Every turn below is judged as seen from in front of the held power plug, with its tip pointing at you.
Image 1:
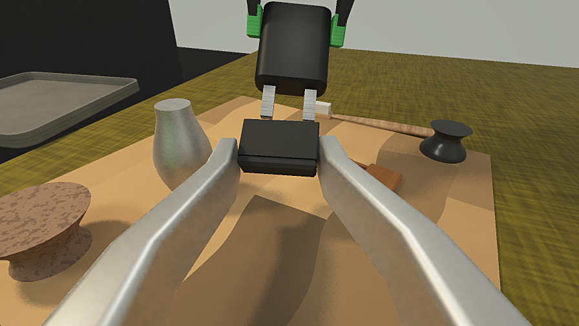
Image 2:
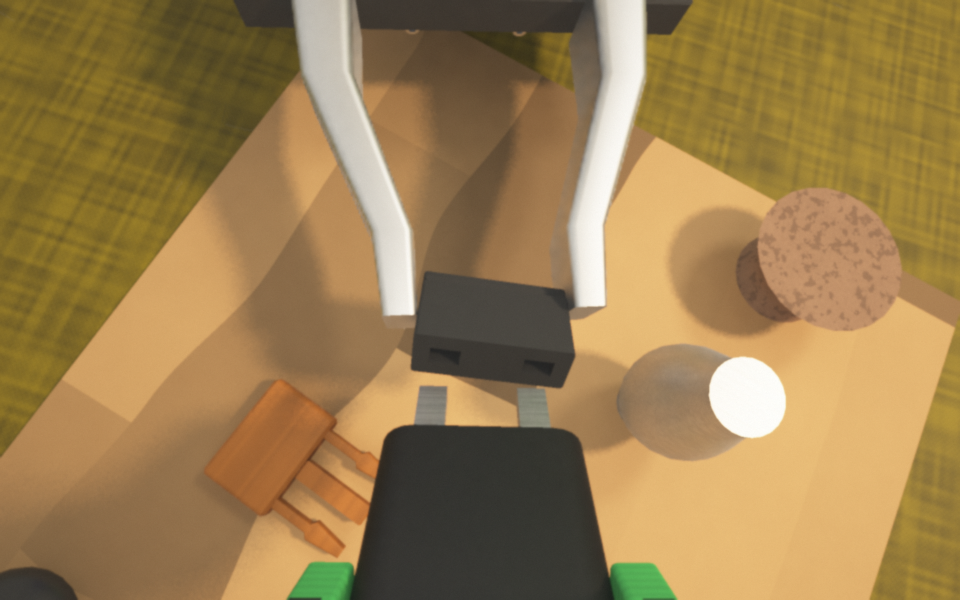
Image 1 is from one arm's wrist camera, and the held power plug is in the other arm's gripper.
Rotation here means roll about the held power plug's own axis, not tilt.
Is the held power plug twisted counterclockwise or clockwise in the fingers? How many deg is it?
2° counterclockwise
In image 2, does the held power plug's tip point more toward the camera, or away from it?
away
